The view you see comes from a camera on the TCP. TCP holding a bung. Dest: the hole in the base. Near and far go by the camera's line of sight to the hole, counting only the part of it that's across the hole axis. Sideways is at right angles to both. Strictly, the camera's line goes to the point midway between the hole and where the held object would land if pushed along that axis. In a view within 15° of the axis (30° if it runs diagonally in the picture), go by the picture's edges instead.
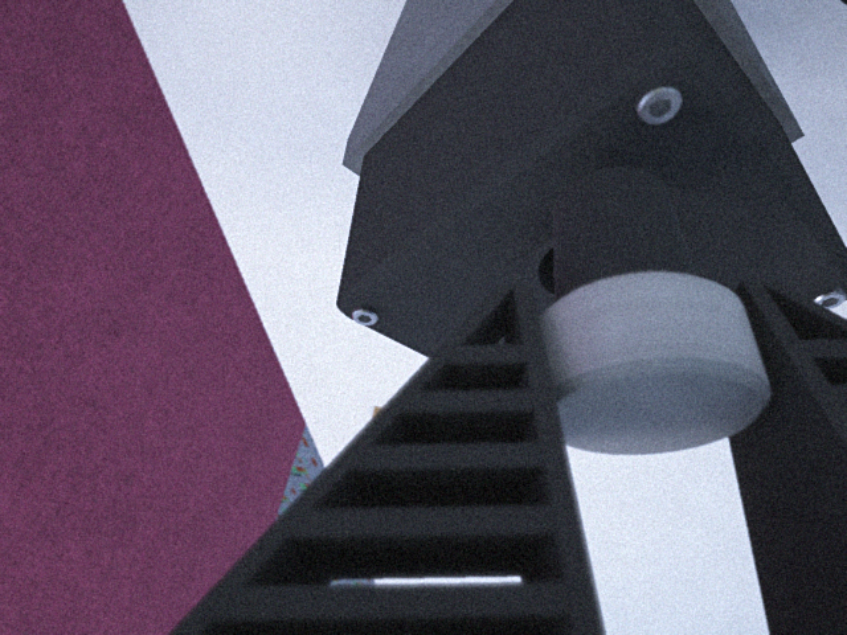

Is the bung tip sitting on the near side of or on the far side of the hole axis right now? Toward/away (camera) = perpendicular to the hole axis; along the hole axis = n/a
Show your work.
Tip at (608, 209), hole at (590, 269)
Gap along the axis ≈ 3.0 mm
Pushed straight in, it lands at (605, 193)
Its miss has a component of 70.4 px to the near side
Scale that way ≈ 4.77 px/mm
Offset = 70.4 / 4.77 = 14.8 mm
So: near side

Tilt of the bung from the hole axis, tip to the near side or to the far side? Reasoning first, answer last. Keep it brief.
Tip at (608, 209)
20 mm back along its center line: (632, 341)
If it were straight, that would be at (634, 337)
The difference has a component of 3.6 px to the far side
At about 4.93 px/mm, that's 3.6 / 4.93 = 0.7 mm
Its rear end leans asin(0.7 / 20) = 2° that way, so its tip points to the near side
So: near side

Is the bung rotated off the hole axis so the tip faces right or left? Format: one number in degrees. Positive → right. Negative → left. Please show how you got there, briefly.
Tip at (608, 209)
20 mm back along its center line: (632, 341)
If it were straight, that would be at (634, 337)
The difference has a component of 1.8 px left
At about 9.72 px/mm, that's 1.8 / 9.72 = 0.2 mm
Its rear end leans asin(0.2 / 20) = 1° that way, so its tip points right
So: 1

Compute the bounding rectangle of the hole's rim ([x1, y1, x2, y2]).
[538, 231, 645, 300]

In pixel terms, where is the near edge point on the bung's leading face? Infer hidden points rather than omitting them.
(602, 168)

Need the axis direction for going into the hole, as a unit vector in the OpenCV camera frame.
[0.05, -0.81, 0.58]

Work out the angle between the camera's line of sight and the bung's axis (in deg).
47°

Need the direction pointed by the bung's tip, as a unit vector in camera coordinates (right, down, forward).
[0.04, -0.84, 0.55]
